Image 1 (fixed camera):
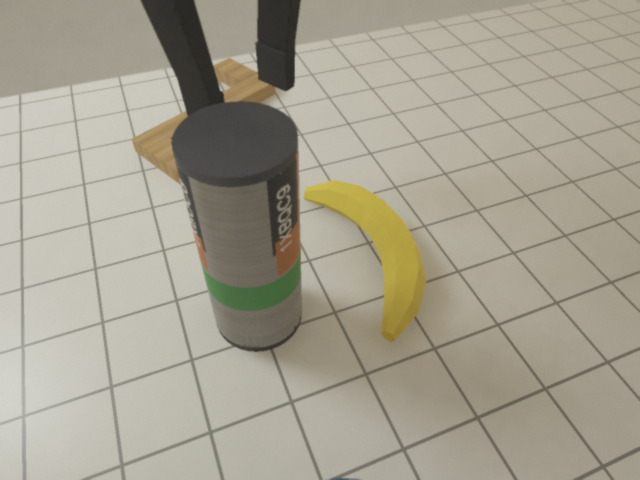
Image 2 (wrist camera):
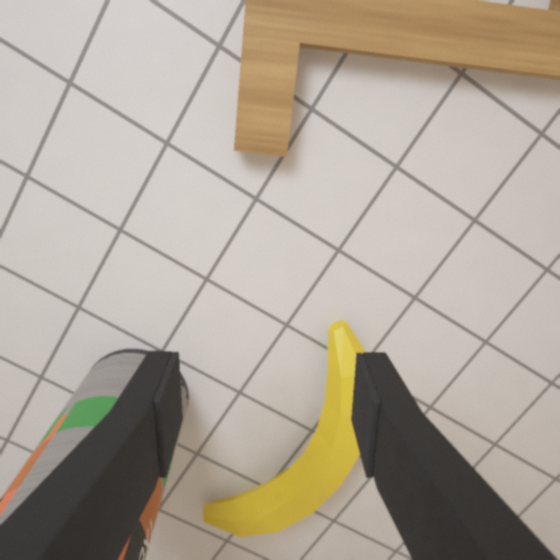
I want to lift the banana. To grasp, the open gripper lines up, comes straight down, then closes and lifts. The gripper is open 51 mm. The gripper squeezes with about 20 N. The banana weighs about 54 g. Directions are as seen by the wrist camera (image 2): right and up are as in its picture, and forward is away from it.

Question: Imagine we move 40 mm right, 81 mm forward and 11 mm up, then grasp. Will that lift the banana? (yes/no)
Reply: no

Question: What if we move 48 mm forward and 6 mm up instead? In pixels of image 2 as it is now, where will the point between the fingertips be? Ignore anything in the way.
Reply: [270, 344]

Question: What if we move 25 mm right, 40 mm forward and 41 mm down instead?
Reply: [336, 470]

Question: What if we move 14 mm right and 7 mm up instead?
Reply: [316, 363]

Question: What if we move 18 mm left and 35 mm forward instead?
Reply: [220, 365]
